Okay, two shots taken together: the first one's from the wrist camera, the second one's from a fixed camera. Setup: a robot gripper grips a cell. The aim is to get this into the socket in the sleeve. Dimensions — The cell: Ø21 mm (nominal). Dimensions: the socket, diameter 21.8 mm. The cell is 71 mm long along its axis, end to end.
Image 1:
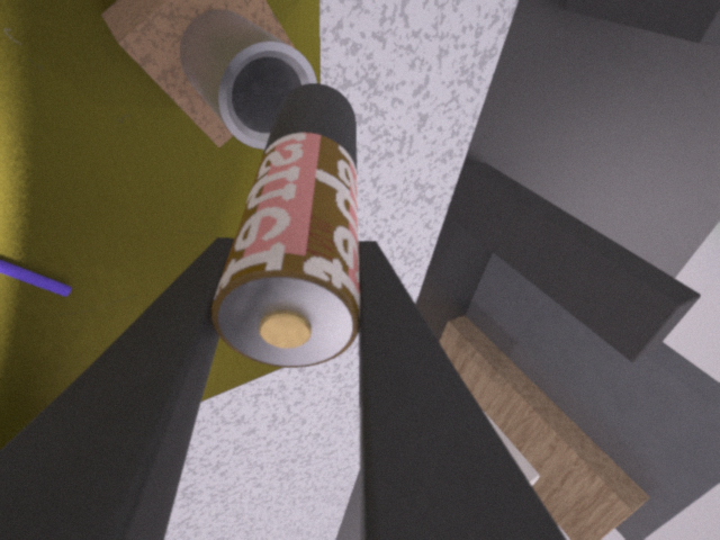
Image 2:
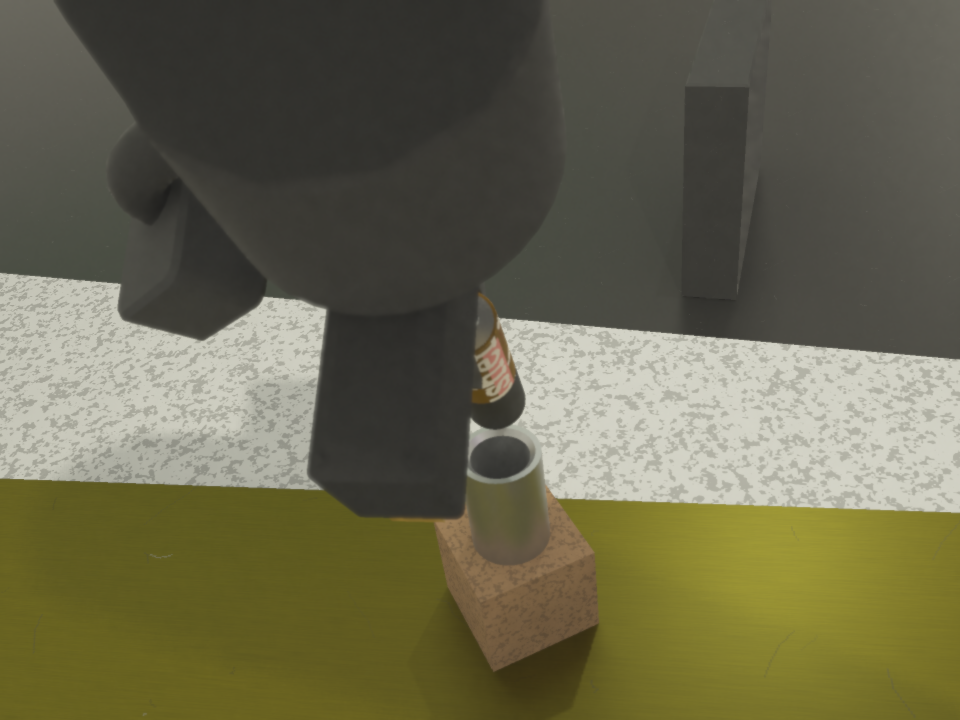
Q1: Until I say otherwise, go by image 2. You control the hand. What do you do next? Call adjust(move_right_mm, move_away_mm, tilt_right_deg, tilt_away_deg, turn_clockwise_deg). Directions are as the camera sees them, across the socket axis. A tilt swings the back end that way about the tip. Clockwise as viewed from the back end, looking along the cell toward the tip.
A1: adjust(-1.3, -4.4, 6, 29, 0)
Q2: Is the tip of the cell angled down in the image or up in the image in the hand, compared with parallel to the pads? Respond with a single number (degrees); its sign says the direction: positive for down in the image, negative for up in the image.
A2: 0.0
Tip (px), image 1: (316,123)
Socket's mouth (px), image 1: (271,99)
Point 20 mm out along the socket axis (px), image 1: (299,124)
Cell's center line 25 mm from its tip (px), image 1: (309,170)
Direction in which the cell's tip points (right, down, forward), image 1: [-0.01, -0.67, 0.74]
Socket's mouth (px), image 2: (499,452)
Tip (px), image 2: (495,401)
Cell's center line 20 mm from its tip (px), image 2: (487,381)
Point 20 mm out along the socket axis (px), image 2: (493,411)
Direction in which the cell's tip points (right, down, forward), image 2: [0.16, 0.35, 0.93]
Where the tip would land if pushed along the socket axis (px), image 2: (501,443)
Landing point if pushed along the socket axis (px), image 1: (285,98)
